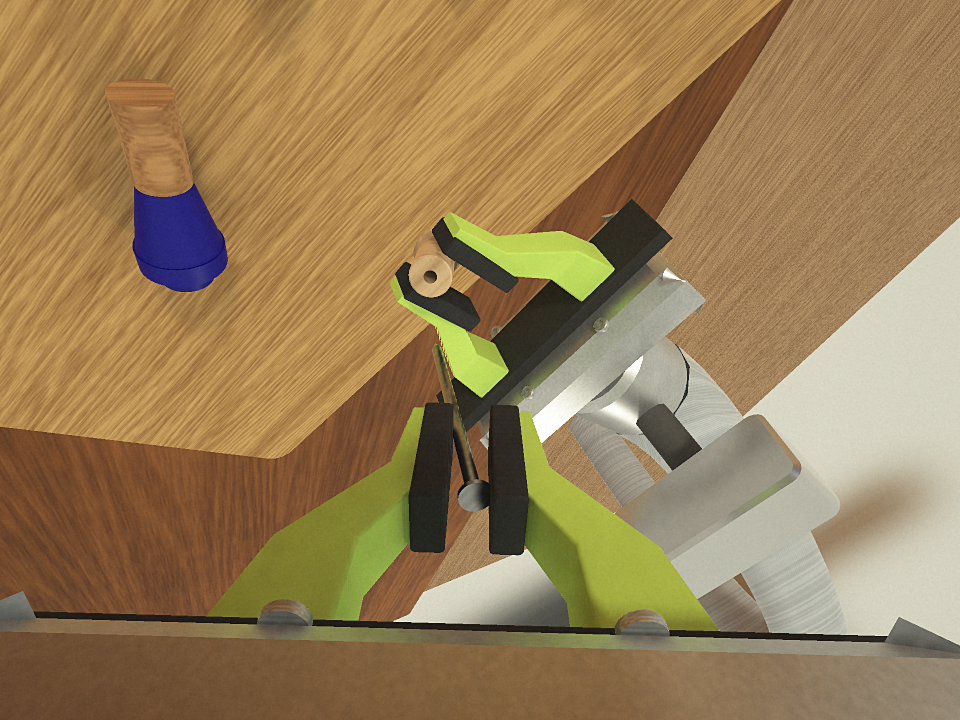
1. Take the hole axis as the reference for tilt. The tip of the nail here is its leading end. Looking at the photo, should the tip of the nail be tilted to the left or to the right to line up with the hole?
To the right.

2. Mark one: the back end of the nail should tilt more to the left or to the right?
left

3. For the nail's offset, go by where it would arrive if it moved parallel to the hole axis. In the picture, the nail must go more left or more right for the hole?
More left

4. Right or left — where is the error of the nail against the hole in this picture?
Right

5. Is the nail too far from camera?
Yes

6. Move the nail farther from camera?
No
